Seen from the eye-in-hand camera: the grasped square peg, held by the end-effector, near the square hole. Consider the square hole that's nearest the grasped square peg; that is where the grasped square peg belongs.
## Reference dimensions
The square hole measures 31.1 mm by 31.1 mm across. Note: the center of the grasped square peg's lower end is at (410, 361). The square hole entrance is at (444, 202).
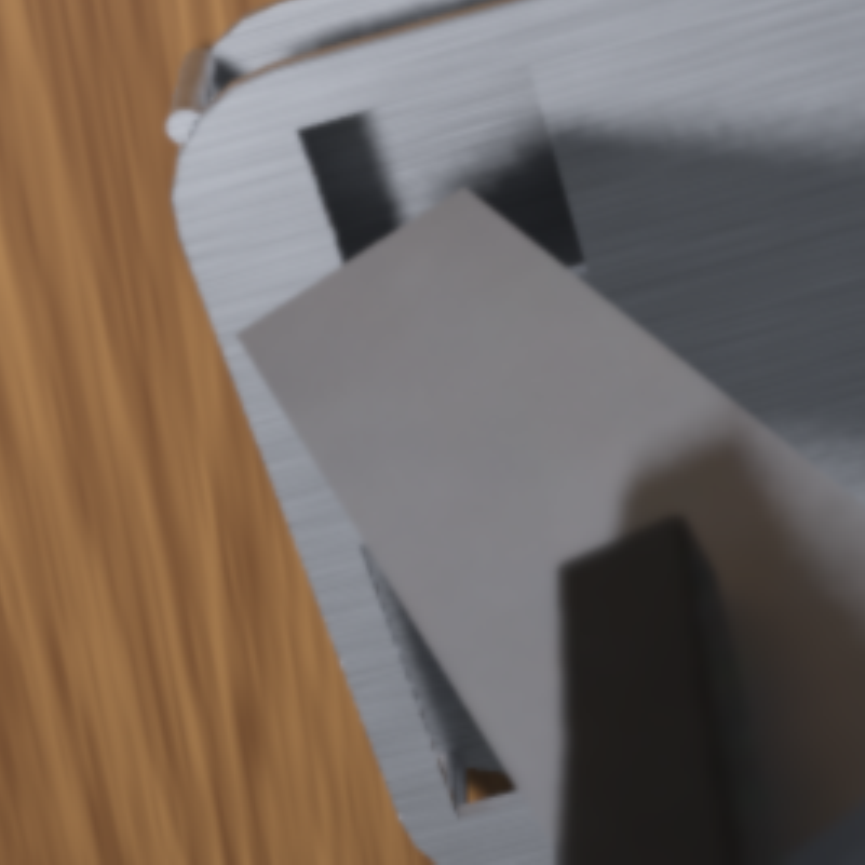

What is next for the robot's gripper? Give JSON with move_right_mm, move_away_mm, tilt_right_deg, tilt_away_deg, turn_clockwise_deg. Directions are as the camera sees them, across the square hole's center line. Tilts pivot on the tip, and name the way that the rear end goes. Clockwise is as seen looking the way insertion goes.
{"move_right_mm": 5.5, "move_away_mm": -1.1, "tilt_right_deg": -16, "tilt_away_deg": 9, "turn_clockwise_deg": 11}
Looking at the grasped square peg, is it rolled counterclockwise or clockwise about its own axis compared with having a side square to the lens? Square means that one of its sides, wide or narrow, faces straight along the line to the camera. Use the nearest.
clockwise
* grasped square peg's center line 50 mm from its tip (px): (579, 558)
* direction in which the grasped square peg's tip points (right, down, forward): [-0.29, -0.21, 0.93]
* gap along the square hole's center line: 37.9 mm
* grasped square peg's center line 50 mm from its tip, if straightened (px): (424, 656)
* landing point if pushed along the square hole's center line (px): (403, 212)
